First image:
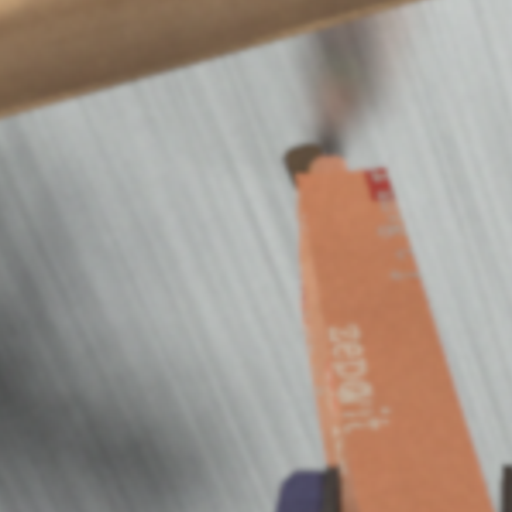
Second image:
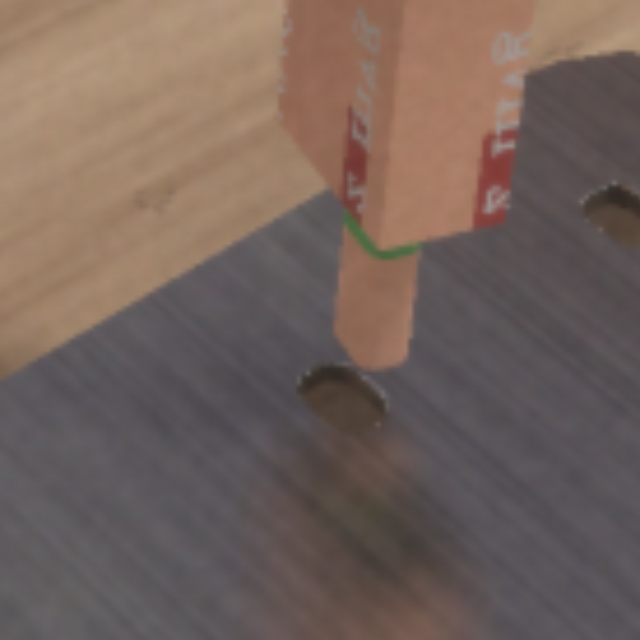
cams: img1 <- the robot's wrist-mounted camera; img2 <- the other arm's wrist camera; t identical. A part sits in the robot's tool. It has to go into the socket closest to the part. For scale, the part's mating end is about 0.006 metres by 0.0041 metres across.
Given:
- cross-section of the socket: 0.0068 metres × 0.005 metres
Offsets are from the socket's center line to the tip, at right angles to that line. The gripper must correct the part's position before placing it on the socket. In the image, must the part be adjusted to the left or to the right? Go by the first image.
To the left
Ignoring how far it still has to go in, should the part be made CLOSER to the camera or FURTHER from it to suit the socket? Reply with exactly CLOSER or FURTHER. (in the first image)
FURTHER
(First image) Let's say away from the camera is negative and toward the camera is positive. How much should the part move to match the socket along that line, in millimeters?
-1.0 mm
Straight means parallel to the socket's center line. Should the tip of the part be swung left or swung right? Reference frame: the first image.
It should be swung right.
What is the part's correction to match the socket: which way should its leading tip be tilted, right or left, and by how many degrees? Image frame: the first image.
Right, 6 degrees
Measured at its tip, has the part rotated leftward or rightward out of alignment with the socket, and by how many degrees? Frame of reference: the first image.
Leftward, 6°
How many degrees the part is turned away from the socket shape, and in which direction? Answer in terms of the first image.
16° clockwise
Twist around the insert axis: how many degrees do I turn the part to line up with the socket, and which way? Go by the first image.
16°, counterclockwise
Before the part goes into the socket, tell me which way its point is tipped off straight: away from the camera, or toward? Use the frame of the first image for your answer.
Away
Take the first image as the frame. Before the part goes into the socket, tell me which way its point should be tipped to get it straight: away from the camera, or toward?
Toward
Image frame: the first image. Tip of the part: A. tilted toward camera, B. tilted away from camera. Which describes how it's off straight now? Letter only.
B
